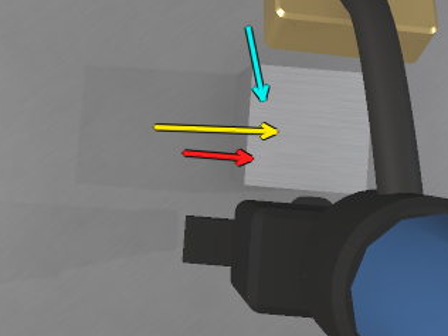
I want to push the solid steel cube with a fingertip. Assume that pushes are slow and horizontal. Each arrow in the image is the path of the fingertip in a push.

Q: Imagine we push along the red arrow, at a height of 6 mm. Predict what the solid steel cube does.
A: It slides, and turns counterclockwise by about 10° (seen from above).
